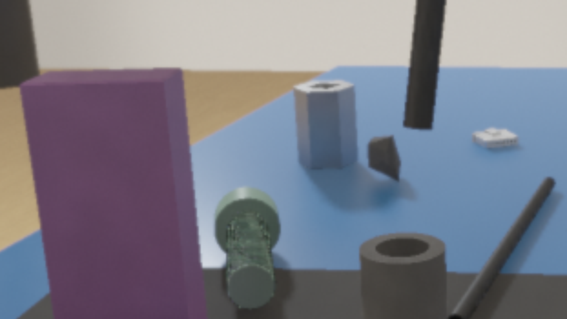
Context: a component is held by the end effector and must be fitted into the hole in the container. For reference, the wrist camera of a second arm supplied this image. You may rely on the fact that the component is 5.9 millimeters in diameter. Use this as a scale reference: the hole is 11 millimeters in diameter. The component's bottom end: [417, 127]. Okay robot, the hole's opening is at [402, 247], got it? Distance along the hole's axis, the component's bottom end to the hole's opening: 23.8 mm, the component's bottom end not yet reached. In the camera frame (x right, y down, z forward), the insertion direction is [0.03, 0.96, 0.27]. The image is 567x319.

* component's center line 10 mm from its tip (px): [423, 77]
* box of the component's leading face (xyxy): [402, 125, 432, 130]
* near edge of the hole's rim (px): [402, 257]
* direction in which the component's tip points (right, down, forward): [-0.10, 0.98, 0.17]
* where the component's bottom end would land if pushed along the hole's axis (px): [421, 241]

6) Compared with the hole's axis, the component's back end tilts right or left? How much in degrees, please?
8° right

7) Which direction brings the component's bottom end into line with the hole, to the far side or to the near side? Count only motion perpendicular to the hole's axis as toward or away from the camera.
near side

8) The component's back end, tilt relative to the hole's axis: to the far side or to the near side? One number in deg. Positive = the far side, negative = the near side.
6
